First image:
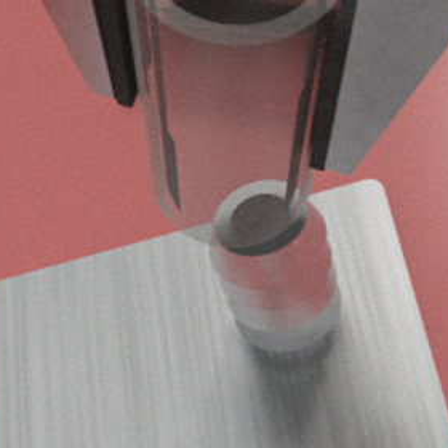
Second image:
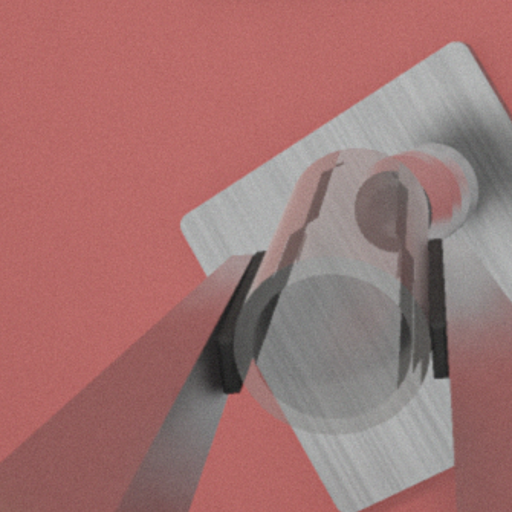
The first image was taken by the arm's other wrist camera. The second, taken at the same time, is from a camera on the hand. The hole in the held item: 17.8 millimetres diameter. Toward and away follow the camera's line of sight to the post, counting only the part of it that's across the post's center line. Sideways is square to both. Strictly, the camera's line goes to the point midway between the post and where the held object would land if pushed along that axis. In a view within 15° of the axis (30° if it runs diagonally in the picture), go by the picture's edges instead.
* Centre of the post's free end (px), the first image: x=260, y=217
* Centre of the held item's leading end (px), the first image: x=232, y=173
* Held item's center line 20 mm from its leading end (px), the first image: x=234, y=86
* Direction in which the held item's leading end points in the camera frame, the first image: [0.00, 0.20, 0.98]
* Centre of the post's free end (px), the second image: x=392, y=211
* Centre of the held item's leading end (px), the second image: x=358, y=214
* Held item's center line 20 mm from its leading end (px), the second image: x=348, y=265
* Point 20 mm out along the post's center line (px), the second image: x=343, y=239
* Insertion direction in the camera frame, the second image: [0.30, -0.10, 0.95]
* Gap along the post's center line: 7 mm
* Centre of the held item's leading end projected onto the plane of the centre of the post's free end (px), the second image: x=375, y=205
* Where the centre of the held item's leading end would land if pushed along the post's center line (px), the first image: x=243, y=209

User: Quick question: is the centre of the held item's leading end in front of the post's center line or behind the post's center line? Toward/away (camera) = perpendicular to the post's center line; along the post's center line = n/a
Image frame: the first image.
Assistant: Behind

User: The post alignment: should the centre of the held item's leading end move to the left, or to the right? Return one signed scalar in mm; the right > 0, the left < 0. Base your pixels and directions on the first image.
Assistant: +2

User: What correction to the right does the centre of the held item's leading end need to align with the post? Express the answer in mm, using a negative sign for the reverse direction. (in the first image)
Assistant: +2

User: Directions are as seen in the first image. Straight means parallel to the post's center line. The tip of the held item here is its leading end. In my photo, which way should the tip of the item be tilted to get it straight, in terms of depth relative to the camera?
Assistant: Toward the camera

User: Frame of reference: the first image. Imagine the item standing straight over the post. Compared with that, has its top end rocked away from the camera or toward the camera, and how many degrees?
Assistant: Toward the camera, 18.1 degrees.

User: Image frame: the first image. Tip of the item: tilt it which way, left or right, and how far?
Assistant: 9.8° to the right

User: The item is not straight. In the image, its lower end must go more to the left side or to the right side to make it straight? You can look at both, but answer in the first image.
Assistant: right

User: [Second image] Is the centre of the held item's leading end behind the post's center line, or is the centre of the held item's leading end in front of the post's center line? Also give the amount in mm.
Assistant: 2 mm behind

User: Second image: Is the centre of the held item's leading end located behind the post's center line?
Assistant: Yes

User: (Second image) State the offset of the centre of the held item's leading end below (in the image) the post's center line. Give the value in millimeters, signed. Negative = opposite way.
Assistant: -2

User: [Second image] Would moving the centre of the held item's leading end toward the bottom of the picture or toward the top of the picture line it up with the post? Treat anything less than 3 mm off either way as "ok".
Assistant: ok
